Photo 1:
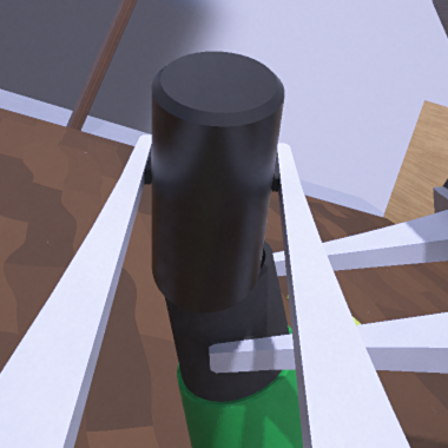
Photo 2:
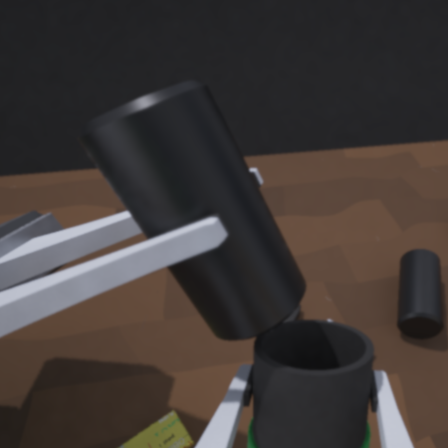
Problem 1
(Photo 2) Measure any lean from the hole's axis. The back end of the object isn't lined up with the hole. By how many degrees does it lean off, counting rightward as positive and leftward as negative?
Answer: -26°
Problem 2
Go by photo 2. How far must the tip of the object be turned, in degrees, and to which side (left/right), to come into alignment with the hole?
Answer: 26 degrees, left
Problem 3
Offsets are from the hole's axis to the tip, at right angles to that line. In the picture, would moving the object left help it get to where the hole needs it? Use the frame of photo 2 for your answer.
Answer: No
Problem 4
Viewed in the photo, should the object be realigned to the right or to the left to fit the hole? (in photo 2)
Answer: Right
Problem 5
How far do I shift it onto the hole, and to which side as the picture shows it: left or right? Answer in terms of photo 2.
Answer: 16.7 mm to the right
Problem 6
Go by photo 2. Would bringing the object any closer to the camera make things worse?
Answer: No
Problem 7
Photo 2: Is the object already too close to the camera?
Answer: No
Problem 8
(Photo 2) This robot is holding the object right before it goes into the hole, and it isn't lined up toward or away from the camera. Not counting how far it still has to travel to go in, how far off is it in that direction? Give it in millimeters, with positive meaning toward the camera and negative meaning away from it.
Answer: -3.3 mm
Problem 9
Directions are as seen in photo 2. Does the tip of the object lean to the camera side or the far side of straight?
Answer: It leans to the far side, by 13°.
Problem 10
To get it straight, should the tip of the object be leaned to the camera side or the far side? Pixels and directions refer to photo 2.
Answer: Lean it 13° to the camera side.
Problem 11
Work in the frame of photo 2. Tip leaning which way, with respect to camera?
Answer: Away from the camera.
